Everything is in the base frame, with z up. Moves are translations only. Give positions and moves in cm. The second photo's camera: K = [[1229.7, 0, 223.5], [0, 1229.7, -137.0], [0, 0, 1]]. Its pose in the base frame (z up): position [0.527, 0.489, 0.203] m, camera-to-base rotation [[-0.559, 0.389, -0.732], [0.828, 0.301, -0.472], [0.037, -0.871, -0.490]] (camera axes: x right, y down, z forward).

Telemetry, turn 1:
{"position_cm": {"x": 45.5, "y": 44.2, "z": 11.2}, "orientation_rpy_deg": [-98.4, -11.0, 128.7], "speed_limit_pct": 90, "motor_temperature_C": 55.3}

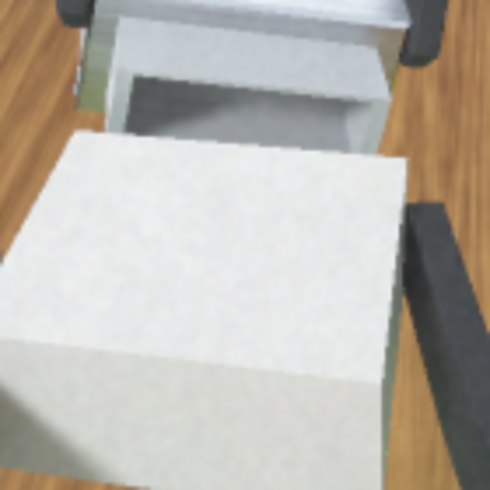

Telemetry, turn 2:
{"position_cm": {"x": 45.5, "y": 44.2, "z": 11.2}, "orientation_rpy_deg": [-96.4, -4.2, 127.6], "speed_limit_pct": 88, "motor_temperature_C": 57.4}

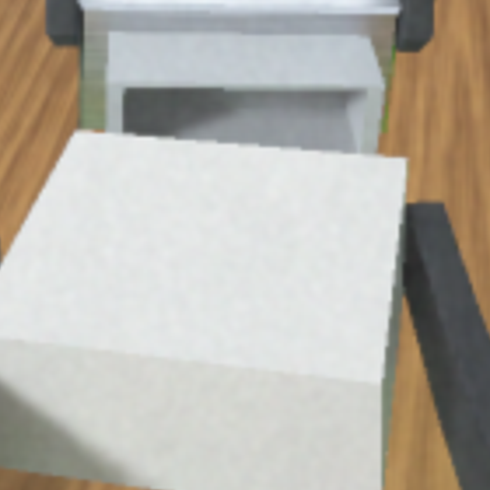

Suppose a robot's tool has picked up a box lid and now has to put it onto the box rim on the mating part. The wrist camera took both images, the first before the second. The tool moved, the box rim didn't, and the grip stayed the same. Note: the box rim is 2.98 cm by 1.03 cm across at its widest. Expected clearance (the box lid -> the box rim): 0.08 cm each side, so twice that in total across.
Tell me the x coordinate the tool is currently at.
45.5 cm
